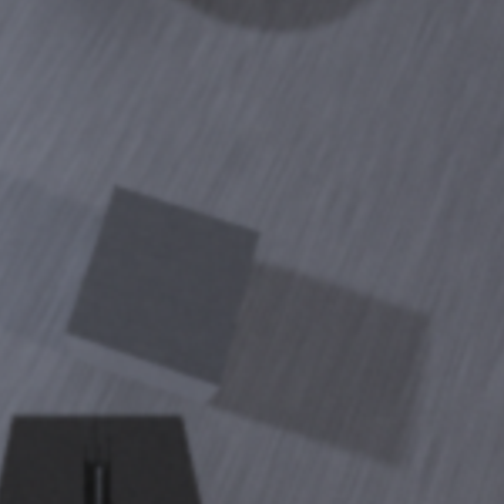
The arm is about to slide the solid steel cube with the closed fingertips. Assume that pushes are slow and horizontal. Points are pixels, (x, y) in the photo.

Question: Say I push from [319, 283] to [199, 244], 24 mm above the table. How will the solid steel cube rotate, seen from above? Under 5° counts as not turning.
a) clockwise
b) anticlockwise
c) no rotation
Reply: b
